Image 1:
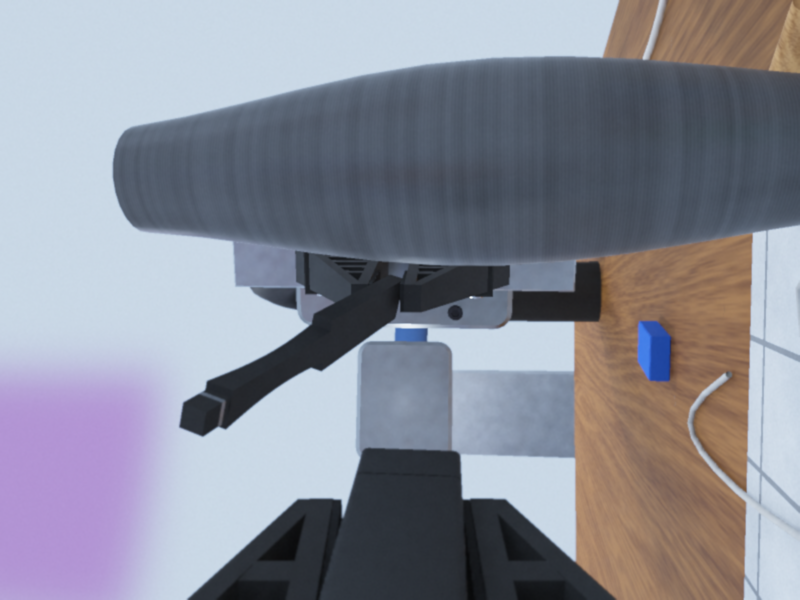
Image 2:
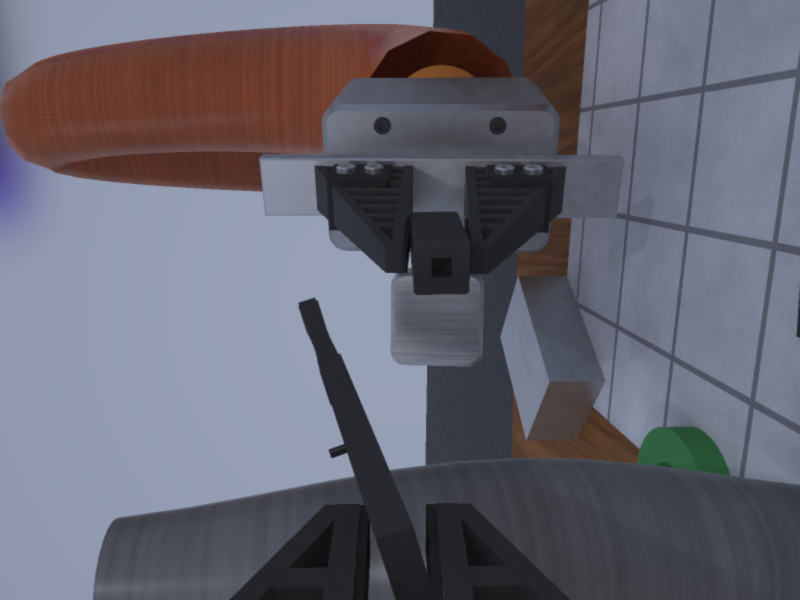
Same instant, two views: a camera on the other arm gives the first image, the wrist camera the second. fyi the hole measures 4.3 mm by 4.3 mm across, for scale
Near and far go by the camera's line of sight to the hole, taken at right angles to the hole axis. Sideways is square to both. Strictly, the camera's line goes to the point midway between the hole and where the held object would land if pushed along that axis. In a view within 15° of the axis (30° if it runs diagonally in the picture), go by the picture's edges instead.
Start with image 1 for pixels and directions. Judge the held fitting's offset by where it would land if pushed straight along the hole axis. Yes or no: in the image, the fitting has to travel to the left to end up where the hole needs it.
No

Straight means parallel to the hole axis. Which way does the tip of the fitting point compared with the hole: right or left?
Left

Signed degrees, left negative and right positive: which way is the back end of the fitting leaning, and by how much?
+12°
